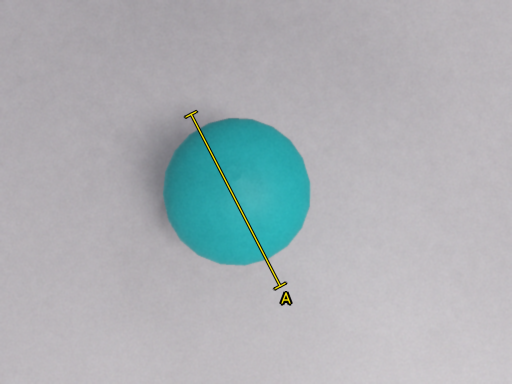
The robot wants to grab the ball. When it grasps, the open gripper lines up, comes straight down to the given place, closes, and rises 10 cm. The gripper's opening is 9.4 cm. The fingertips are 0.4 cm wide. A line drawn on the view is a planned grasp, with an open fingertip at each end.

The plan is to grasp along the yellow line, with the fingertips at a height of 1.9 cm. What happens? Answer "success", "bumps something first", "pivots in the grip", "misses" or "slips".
success

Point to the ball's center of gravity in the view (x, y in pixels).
[237, 191]
